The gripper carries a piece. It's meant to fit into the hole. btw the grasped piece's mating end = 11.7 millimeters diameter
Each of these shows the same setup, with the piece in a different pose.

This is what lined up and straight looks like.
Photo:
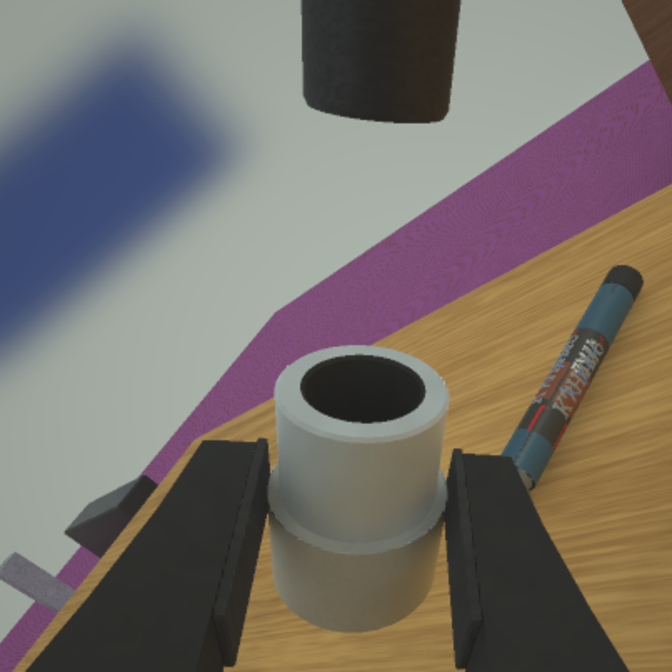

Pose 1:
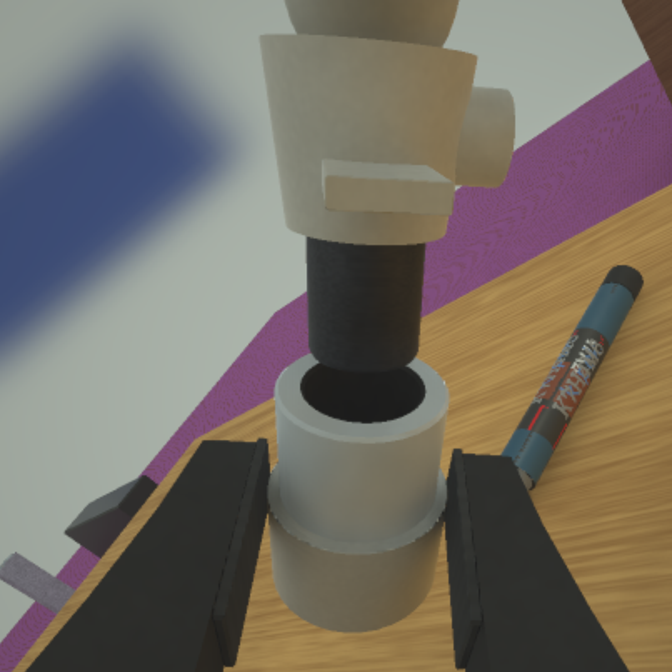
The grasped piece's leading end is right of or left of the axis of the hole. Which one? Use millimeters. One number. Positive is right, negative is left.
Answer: -0.1
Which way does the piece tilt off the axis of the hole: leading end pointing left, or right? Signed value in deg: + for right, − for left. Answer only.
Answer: 1
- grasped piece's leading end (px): [364, 351]
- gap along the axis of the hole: 2.9 mm
